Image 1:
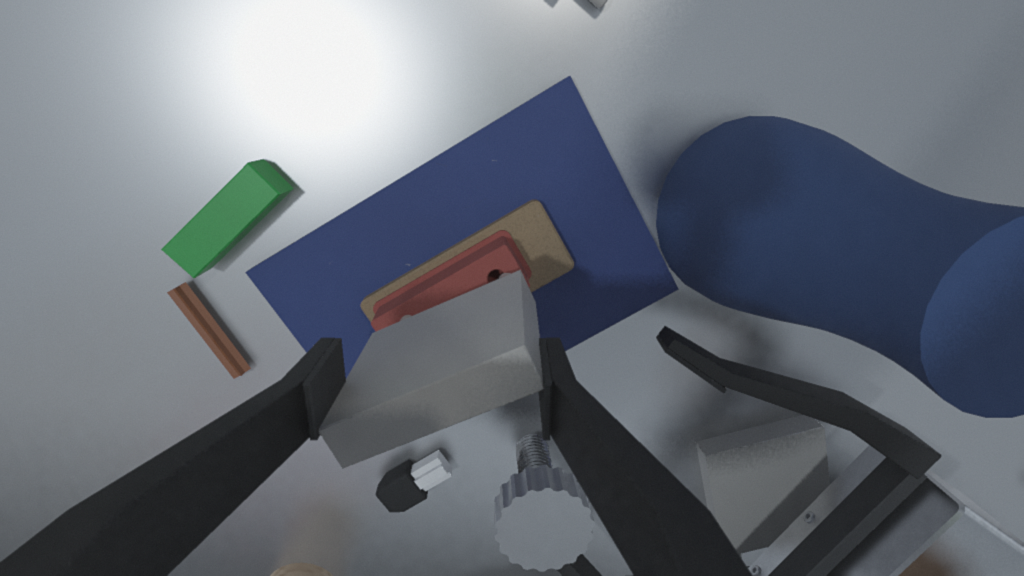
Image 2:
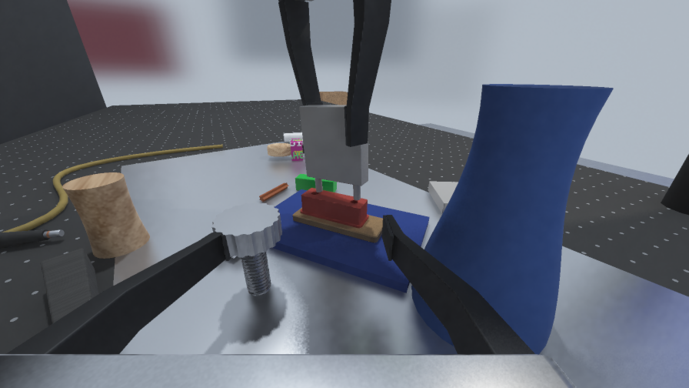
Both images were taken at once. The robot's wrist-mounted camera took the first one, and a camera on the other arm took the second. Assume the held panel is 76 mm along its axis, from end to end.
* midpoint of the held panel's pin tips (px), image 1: x=457, y=301
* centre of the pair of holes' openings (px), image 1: x=450, y=304
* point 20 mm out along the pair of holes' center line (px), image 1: x=447, y=324
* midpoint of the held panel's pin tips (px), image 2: x=337, y=195
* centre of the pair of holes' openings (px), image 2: x=333, y=197
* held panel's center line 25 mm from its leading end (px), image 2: x=335, y=168
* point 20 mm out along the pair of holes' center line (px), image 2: x=333, y=176
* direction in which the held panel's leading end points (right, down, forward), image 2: [0.04, 0.91, 0.40]
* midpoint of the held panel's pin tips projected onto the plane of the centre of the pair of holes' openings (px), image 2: x=337, y=197
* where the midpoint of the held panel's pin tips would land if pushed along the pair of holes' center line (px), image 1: x=457, y=299
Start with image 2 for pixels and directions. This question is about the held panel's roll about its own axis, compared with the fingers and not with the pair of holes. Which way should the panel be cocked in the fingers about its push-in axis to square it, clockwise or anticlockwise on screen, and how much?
clockwise, 24°
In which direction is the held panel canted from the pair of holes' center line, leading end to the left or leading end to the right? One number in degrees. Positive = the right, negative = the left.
+3
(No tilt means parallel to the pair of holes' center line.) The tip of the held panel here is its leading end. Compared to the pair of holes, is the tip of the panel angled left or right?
Right.
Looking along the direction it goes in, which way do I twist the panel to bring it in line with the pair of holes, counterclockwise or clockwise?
Twist it 6° counterclockwise.
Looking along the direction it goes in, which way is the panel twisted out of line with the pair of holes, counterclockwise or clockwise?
It's twisted 6° clockwise out of line.
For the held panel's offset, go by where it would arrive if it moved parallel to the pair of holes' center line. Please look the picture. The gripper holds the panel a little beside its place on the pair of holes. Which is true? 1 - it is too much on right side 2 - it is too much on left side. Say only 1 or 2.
1
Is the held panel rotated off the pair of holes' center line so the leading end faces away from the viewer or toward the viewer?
toward
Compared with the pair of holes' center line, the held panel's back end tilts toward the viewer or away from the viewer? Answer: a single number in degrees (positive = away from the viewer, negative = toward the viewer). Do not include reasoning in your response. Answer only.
+2
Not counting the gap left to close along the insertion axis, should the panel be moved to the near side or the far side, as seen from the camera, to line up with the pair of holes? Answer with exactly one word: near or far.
far
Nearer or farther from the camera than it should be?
nearer
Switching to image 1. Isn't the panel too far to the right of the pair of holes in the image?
Yes
